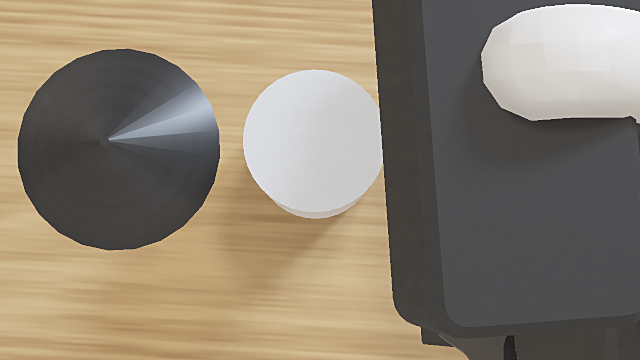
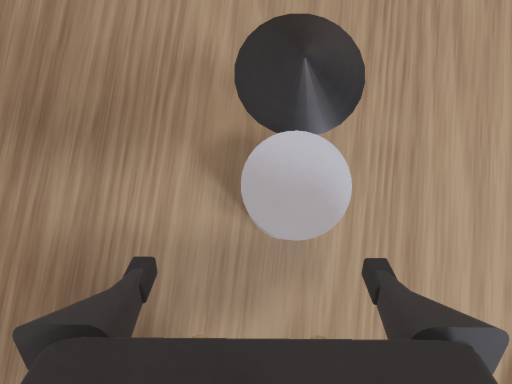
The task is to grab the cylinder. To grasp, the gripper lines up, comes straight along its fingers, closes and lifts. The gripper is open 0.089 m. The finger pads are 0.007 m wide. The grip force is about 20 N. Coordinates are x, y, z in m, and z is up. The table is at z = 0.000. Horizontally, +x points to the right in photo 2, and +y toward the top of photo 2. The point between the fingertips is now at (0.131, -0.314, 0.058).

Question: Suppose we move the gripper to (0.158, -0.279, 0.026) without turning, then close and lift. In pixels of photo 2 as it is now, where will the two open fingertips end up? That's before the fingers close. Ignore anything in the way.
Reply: (227, 195) and (393, 196)

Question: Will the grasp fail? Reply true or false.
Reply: false

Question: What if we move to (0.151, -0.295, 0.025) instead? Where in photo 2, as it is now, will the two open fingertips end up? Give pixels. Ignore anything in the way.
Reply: (214, 225) and (380, 226)

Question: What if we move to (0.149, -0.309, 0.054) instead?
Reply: (201, 254) and (400, 255)
